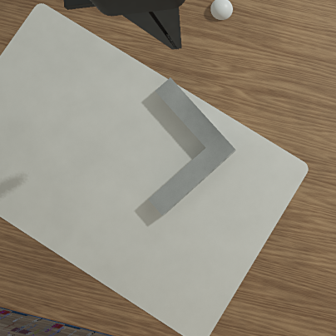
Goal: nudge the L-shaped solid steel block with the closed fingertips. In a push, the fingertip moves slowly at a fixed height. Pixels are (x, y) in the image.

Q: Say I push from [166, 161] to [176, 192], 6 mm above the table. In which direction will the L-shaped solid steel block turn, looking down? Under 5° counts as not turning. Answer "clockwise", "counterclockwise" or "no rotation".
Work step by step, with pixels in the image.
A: In the image, it goes mostly down.
The center of mass is at [191, 146].
The push's line passes left of the center of mass.
Pushing down, left of the center of mass, turns it counterclockwise.
Answer: counterclockwise
